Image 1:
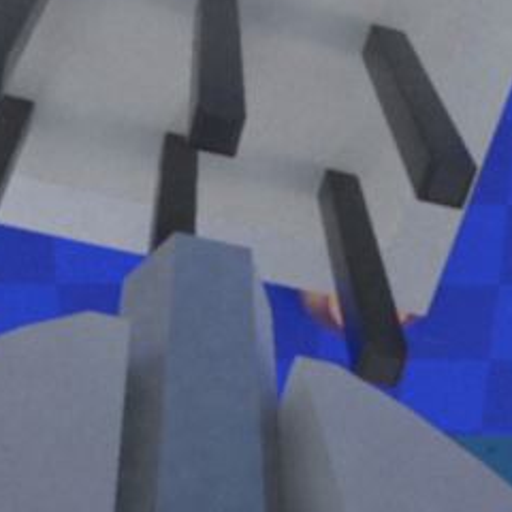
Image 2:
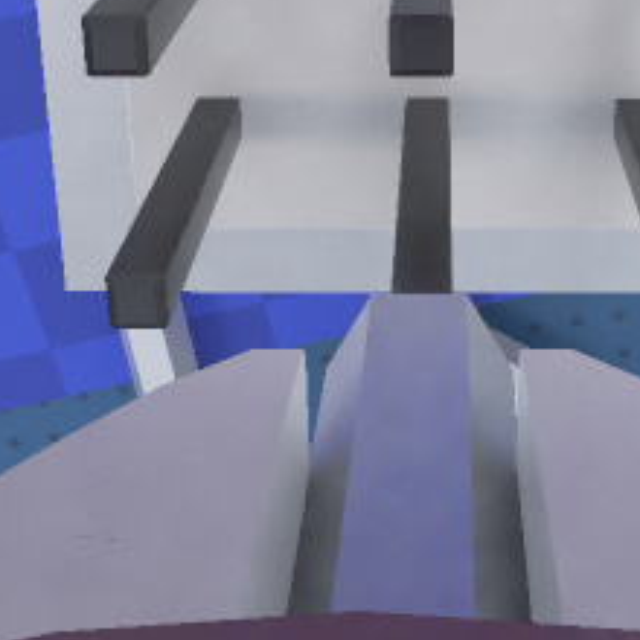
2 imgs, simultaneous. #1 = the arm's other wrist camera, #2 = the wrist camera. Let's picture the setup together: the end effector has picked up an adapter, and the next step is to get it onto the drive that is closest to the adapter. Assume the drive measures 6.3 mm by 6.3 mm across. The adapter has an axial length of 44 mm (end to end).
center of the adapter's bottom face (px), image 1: (197, 294)
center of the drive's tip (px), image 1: (216, 133)
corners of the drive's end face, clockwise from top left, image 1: (201, 109), (242, 118), (231, 156), (191, 147)
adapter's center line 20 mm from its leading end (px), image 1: (194, 413)
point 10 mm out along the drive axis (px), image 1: (216, 164)
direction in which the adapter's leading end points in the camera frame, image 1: [0.01, -0.45, 0.89]
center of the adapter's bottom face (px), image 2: (419, 366)
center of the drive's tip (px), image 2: (422, 306)
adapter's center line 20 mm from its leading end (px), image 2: (414, 491)
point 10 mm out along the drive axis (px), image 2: (420, 351)
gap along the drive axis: 27.0 mm
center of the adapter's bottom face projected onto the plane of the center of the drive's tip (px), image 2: (423, 238)
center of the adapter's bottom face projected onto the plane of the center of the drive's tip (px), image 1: (200, 188)
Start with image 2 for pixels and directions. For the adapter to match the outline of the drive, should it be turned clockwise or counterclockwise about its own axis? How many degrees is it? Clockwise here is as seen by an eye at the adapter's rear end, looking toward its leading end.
0 degrees
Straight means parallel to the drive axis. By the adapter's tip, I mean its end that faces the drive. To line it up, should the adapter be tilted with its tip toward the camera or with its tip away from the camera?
Tilt it 2° with its tip toward the camera.
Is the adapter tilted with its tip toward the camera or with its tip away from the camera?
It's tilted 2° with its tip away from the camera.
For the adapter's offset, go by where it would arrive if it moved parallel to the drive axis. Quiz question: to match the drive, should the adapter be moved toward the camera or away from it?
Away from it
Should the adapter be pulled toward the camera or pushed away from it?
pushed
